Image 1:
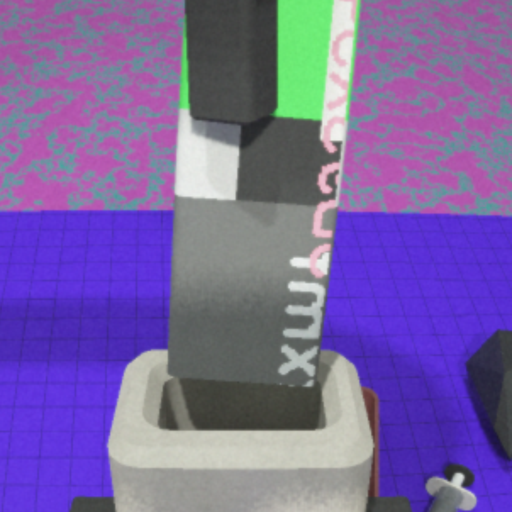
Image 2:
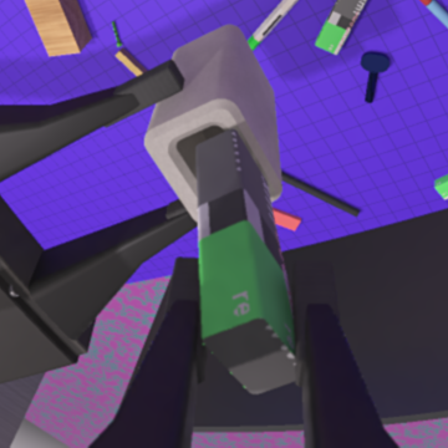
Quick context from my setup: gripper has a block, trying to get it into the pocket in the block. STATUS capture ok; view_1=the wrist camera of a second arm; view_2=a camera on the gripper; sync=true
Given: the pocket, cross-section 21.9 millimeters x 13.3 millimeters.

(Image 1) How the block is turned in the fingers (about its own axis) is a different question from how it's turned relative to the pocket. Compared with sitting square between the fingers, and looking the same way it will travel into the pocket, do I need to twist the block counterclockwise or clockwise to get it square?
clockwise
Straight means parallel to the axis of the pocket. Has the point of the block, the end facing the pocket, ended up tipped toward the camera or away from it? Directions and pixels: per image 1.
Toward the camera
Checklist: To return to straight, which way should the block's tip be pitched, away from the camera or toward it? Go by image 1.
The tip should be pitched 4° away from the camera.
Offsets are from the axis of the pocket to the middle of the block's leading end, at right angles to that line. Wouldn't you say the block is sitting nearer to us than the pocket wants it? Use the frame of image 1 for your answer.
No
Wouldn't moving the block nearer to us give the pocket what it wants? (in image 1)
Yes
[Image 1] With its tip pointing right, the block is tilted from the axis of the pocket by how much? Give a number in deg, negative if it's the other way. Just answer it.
-4
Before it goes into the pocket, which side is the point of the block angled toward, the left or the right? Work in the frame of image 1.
It's angled toward the left.
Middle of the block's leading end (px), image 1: [242, 362]
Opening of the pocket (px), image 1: [242, 392]
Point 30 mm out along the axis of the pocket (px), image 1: [242, 174]
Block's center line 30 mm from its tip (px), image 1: [260, 145]
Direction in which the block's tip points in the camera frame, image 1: [-0.07, 0.91, 0.40]
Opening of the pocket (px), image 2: [215, 170]
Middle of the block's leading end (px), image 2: [232, 166]
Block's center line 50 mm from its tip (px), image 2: [252, 319]
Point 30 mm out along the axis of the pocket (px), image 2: [208, 246]
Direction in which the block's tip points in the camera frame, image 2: [-0.09, -0.47, 0.88]
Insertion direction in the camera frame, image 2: [0.00, -0.44, 0.90]
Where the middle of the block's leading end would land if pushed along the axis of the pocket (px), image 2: [232, 163]
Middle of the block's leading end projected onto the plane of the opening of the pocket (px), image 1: [242, 372]
